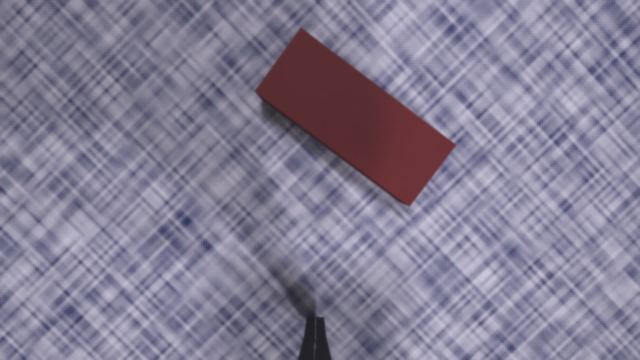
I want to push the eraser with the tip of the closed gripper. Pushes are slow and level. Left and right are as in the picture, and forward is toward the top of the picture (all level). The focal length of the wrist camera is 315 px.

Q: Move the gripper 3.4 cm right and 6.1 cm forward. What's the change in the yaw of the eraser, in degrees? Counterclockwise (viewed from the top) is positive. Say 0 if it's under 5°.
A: 31
